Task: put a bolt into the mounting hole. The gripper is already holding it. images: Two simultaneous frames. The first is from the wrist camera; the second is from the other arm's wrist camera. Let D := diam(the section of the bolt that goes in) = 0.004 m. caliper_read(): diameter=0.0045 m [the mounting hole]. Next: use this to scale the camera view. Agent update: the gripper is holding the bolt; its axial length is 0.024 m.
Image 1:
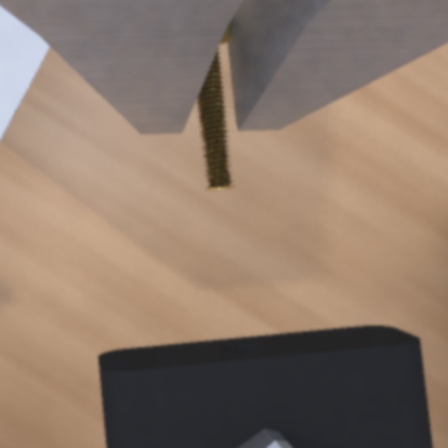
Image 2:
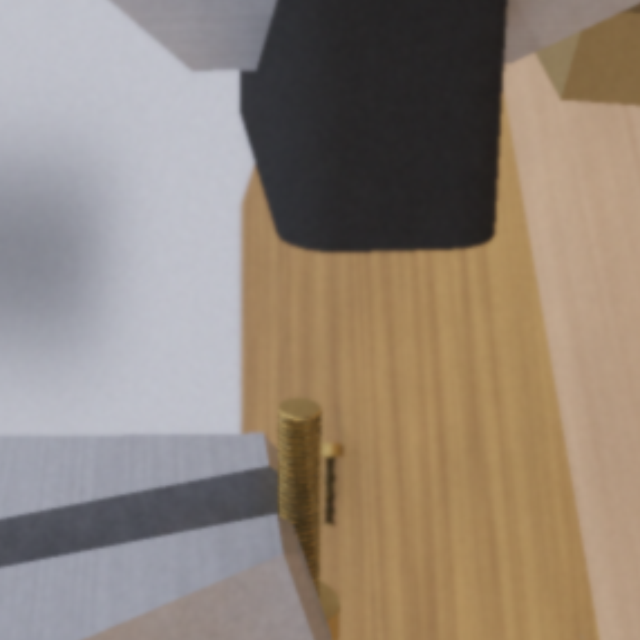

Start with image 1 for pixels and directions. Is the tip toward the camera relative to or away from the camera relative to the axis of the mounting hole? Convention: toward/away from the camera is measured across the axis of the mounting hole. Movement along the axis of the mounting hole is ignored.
toward

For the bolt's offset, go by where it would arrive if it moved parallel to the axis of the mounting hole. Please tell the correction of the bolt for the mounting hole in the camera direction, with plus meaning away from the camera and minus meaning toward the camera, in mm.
+4.7 mm

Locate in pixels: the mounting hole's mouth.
[244, 347]

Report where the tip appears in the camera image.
[220, 189]

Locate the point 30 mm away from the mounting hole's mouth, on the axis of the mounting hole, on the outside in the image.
[222, 129]

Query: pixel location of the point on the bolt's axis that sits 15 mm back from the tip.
[208, 78]

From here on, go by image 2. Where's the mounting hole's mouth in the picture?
[351, 166]

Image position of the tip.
[299, 407]

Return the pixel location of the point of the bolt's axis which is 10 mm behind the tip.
[299, 506]

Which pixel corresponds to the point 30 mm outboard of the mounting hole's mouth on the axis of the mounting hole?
[344, 477]

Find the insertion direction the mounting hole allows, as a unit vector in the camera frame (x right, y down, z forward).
[-0.02, -0.96, -0.27]

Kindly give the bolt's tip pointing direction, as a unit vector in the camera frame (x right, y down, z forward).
[-0.02, -0.96, -0.26]

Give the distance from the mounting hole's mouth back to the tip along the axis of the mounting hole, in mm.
21.8 mm

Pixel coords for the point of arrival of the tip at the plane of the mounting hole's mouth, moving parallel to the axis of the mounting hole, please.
[302, 174]

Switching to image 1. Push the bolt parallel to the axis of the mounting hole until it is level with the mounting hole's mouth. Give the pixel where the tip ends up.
[237, 354]
